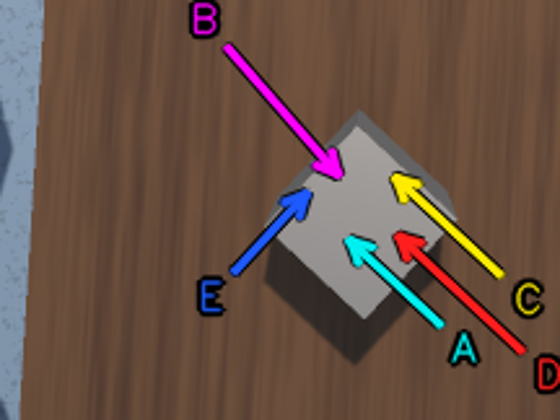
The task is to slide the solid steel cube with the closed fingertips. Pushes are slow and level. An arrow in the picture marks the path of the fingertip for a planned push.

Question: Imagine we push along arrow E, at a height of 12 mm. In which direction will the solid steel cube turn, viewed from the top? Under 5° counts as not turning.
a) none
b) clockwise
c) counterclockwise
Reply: b
